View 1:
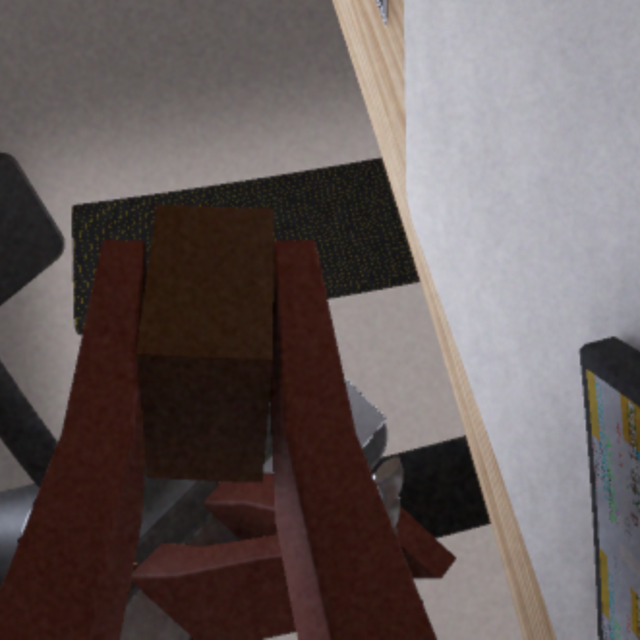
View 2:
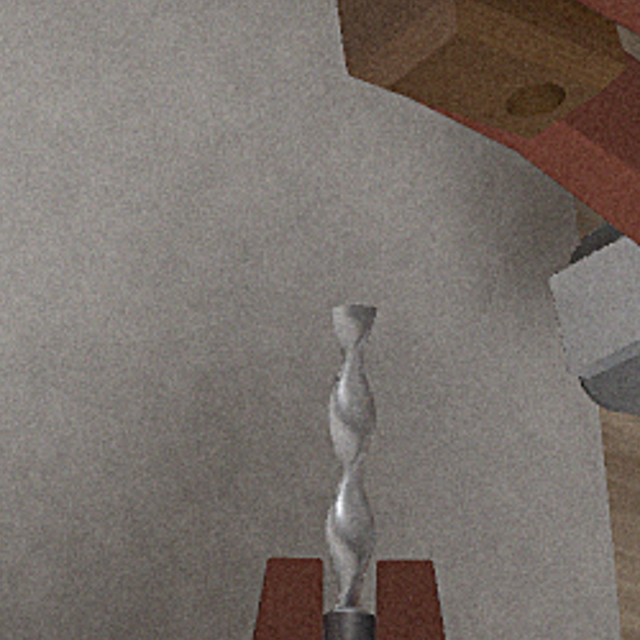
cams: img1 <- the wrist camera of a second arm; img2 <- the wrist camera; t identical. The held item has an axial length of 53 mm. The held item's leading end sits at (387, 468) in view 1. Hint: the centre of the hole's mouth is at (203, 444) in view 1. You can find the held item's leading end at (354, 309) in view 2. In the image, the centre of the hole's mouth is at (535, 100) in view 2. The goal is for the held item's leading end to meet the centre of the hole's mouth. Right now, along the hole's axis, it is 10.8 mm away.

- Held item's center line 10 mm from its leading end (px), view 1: (385, 497)
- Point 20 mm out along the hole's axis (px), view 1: (204, 519)
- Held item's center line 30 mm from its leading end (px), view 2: (349, 617)
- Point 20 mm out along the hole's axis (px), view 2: (582, 299)
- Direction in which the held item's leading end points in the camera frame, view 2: [0.01, -0.87, 0.49]
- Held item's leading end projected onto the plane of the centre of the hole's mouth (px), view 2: (340, 211)
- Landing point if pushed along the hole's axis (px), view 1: (398, 424)
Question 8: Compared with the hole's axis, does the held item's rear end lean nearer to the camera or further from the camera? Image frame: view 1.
Further
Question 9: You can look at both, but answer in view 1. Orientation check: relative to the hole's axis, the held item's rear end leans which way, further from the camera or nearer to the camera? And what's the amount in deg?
Further, 6°
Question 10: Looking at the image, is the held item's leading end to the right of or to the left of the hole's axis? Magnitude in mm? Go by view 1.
Right, 23.9 mm
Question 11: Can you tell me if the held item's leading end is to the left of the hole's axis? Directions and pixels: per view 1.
No
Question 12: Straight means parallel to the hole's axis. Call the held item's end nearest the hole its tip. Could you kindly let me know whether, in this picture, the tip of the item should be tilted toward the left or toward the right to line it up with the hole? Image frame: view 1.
The tip should be tilted toward the right.
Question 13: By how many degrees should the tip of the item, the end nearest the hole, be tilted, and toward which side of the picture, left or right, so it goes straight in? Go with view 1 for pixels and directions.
6° to the right
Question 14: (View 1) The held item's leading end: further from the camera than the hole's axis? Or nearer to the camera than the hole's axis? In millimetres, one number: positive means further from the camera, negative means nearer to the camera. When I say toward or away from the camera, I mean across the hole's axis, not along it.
6.2
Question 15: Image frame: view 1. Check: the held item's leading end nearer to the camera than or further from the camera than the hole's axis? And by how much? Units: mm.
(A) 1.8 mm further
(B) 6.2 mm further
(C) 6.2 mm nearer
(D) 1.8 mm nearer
B
